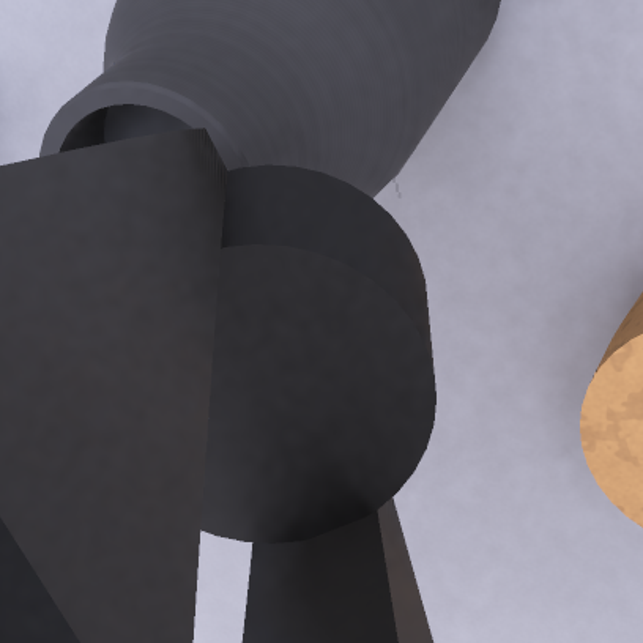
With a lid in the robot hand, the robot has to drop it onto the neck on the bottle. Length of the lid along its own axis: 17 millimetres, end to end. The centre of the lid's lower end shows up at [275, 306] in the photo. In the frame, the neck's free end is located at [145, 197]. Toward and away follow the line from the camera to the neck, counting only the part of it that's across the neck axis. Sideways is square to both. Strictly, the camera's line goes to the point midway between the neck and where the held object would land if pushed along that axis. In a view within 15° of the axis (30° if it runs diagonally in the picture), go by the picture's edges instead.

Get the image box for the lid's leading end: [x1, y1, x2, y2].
[124, 163, 427, 436]

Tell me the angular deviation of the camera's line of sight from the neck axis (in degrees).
36°

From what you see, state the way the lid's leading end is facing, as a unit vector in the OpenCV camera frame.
[0.04, -0.44, 0.90]

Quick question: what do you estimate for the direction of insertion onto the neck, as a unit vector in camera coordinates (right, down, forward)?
[0.32, -0.47, 0.82]

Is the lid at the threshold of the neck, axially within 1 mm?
No

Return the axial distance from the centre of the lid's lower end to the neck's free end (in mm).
9 mm

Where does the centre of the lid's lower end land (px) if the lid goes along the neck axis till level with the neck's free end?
[308, 259]

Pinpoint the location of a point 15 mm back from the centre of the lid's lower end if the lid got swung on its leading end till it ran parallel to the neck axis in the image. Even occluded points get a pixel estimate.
[211, 397]

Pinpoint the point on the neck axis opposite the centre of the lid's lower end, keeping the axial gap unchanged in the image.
[104, 239]

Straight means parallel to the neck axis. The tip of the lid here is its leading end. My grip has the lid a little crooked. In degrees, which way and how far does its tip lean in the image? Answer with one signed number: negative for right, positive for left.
11°

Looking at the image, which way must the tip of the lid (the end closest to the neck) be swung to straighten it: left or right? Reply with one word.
right

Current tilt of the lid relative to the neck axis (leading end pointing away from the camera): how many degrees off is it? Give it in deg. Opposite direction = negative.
14
